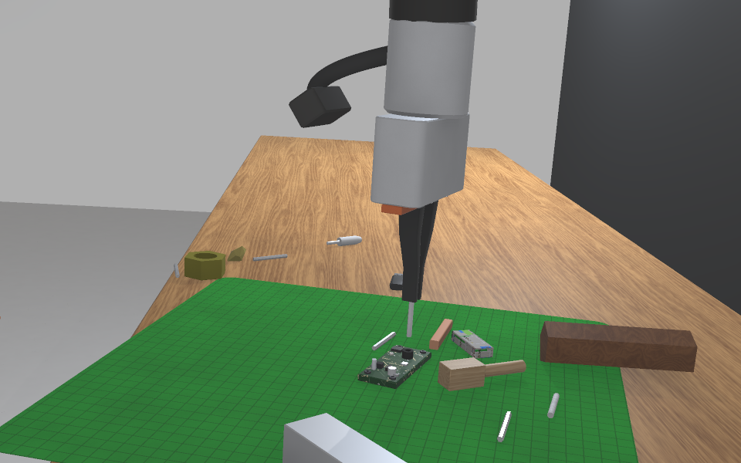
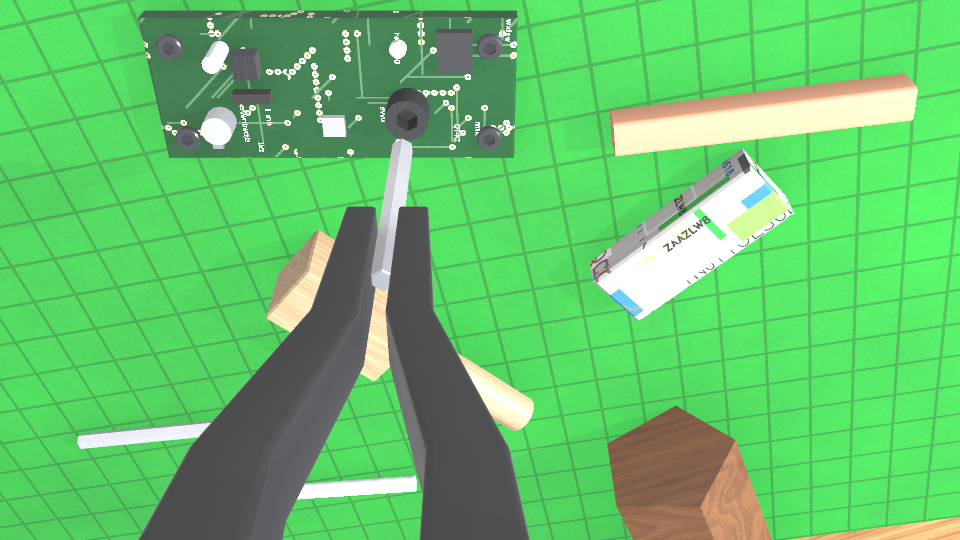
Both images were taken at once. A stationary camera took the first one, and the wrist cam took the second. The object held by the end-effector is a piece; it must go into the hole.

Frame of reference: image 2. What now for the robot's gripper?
It's lined up and straight, so guide it straight in.

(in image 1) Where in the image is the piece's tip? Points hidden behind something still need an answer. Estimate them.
(408, 336)

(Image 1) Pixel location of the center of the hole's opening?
(407, 350)

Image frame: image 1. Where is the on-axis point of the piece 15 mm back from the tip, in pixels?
(410, 318)

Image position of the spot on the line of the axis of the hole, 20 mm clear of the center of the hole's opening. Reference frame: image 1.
(409, 326)

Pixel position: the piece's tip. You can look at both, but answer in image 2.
(402, 147)

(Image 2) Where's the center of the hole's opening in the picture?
(406, 120)

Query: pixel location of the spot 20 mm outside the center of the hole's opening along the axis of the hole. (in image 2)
(399, 169)

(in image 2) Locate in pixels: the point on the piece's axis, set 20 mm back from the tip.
(394, 202)

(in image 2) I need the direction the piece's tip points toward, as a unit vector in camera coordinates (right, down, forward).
[0.01, -0.59, 0.81]

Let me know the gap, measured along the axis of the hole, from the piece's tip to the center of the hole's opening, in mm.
11.5 mm

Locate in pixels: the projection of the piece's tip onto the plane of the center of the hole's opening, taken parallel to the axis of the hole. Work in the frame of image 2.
(406, 120)

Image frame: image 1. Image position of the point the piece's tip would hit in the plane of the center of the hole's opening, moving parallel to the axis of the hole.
(407, 350)

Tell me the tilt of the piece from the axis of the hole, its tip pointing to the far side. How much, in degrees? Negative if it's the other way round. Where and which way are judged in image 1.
0
